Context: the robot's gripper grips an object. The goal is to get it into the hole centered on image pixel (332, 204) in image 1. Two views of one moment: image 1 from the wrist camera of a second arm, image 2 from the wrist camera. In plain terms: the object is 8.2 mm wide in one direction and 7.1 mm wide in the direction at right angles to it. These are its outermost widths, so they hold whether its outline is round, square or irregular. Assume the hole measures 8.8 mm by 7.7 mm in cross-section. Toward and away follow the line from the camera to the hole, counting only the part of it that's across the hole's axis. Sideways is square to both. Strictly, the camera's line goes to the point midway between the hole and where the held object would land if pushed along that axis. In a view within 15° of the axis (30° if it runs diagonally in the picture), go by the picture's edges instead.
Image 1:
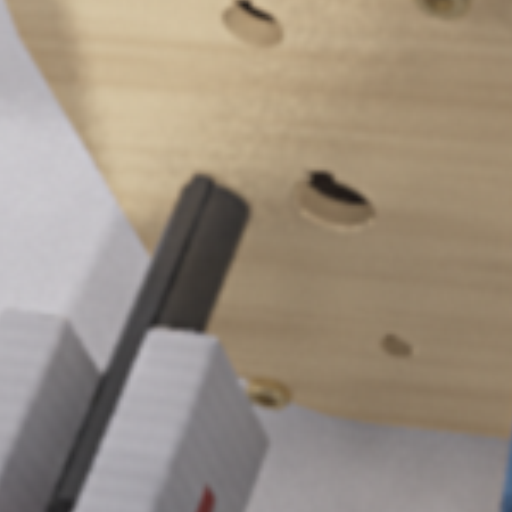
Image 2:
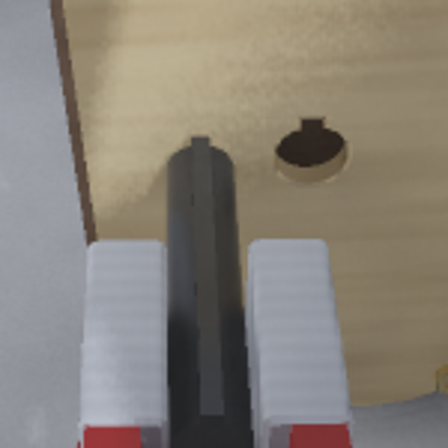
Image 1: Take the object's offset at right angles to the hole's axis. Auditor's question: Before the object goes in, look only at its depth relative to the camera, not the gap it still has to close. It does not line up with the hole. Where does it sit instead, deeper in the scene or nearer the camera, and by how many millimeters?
Deeper in the scene, 6 mm

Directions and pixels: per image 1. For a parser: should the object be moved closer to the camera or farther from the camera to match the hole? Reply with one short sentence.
It should be moved closer to the camera.

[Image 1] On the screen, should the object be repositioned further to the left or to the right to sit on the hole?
It should be repositioned further to the right.

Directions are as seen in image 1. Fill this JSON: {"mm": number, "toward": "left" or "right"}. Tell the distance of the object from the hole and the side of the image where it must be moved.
{"mm": 10, "toward": "right"}
